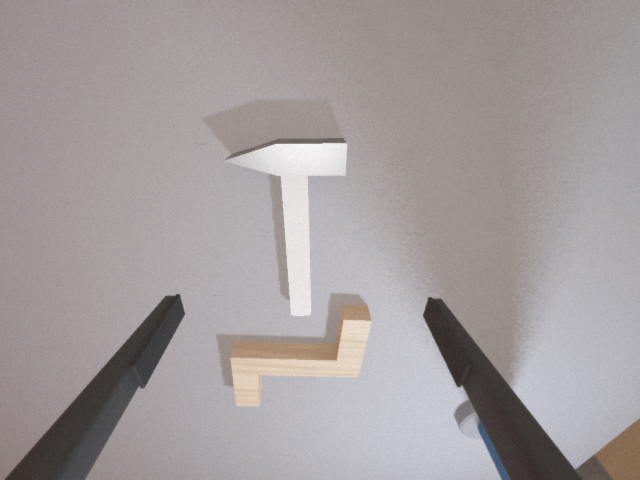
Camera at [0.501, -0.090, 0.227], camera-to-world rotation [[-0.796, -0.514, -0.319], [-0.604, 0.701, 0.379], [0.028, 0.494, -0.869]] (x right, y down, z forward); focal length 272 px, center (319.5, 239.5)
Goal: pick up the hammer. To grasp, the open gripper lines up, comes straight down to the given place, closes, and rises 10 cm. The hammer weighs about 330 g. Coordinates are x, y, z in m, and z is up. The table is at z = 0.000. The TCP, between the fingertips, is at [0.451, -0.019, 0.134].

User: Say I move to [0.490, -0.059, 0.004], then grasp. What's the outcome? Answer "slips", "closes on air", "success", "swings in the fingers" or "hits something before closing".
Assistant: slips
